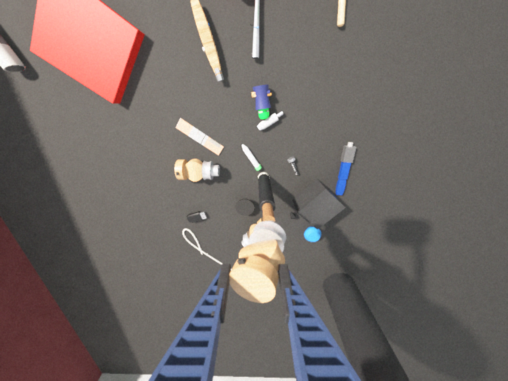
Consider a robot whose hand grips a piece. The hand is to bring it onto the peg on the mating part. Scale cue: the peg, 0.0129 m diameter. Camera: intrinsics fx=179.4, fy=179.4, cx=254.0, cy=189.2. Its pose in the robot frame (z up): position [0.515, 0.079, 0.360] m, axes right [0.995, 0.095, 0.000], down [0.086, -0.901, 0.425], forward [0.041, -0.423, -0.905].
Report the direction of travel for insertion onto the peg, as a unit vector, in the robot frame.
[0.00, 0.00, -1.00]
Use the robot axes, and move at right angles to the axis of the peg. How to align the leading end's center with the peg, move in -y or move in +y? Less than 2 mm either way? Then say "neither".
-y
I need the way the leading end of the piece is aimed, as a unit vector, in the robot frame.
[0.30, 0.04, -0.95]
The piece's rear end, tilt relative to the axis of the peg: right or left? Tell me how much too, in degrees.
Left, 17°
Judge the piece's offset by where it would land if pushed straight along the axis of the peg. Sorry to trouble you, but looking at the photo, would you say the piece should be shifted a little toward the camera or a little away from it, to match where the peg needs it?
away
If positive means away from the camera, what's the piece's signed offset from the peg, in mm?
-6.3 mm
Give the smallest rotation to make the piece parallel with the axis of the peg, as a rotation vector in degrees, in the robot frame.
[-2, 17, 0]
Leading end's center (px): (271, 228)
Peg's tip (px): (269, 220)
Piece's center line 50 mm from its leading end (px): (257, 268)
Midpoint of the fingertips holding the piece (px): (254, 267)
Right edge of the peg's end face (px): (274, 219)
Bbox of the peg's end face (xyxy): [263, 215, 274, 225]
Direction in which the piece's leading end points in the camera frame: [0.30, -0.42, 0.86]
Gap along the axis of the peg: 21.9 mm
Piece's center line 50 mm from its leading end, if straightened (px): (277, 270)
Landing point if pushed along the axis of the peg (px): (270, 215)
